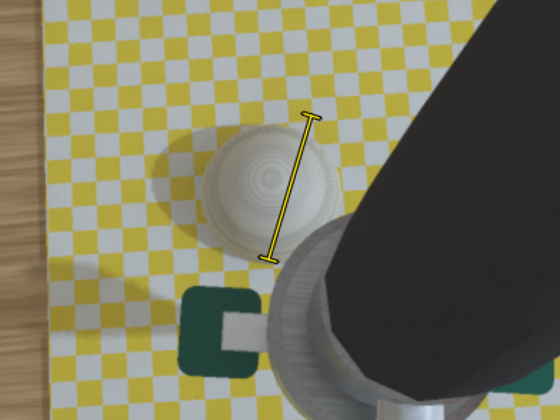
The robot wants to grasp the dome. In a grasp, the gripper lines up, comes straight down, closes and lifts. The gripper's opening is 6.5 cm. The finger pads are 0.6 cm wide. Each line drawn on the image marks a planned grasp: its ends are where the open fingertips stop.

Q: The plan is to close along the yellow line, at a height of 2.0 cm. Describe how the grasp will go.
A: It slips out of the fingers as they lift.
